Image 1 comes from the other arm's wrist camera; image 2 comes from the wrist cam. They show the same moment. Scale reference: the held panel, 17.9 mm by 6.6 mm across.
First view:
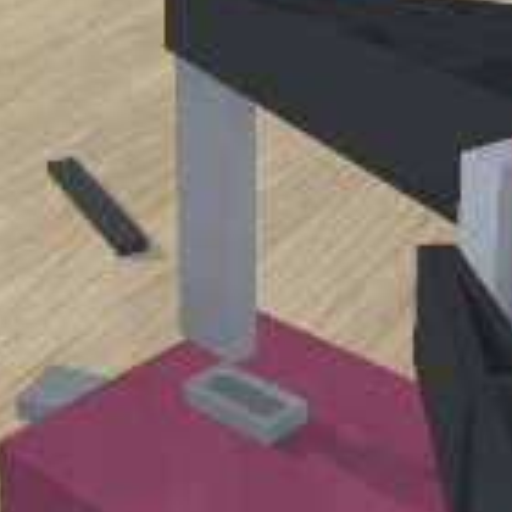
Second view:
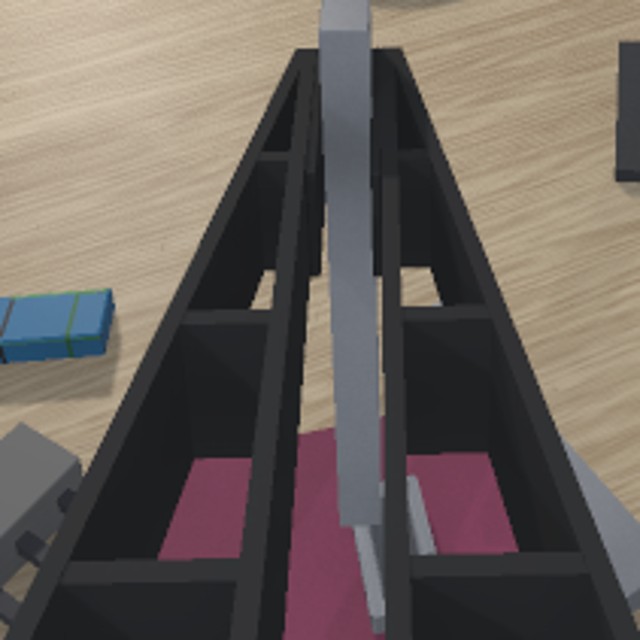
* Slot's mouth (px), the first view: [244, 392]
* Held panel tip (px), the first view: [217, 343]
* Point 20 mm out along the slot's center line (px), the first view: [244, 307]
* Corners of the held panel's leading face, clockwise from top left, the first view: [178, 332], [204, 324], [256, 355], [230, 364]
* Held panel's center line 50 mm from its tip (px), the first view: [215, 109]
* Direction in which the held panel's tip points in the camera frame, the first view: [0.01, 0.96, 0.28]
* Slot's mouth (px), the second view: [394, 542]
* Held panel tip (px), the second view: [361, 479]
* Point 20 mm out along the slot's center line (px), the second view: [387, 459]
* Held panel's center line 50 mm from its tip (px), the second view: [353, 232]
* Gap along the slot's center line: 12.0 mm
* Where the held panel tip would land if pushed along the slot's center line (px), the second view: [366, 528]
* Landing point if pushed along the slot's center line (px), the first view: [217, 394]

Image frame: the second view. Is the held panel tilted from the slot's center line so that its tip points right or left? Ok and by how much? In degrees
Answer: Left, 3°

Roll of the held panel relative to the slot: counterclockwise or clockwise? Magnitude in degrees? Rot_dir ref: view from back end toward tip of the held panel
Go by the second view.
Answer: Clockwise, 11°

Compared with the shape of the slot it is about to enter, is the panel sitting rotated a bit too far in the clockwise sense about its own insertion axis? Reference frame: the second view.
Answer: Yes

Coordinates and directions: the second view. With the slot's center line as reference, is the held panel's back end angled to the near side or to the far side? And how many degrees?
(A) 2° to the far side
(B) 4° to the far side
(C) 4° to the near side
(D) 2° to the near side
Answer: B

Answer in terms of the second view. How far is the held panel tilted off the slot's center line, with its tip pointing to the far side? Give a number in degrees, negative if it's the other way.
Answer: -4

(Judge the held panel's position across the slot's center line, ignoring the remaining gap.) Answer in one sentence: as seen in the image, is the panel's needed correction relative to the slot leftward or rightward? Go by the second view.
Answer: Its needed correction is rightward.

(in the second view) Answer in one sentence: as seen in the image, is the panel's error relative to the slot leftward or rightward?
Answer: Its error is leftward.

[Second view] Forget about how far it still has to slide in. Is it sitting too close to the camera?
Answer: No

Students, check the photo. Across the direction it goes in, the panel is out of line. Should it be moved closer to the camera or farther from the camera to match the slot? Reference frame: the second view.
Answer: Closer
